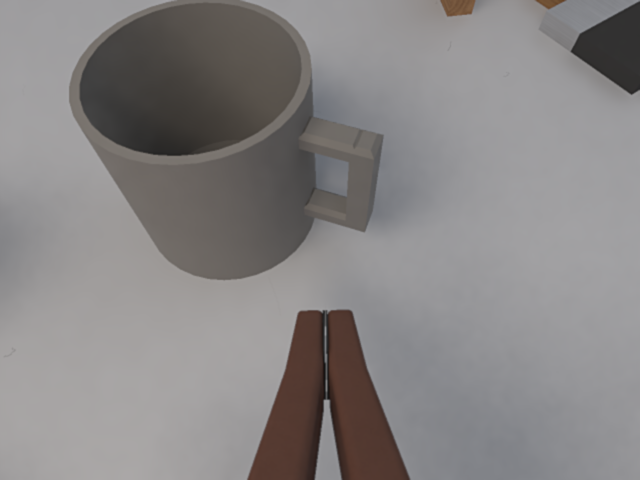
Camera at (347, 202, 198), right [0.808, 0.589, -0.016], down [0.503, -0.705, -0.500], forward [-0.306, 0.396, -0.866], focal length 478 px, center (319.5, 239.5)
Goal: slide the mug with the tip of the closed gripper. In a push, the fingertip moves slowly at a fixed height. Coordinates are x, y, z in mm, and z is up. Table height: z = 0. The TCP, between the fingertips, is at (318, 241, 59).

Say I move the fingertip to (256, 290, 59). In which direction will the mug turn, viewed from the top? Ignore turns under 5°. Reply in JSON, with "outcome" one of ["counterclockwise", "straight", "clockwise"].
{"outcome": "counterclockwise"}

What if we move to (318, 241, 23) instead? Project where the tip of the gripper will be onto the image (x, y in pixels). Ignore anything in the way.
(326, 365)

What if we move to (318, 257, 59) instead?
(355, 293)

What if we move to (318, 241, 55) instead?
(325, 337)
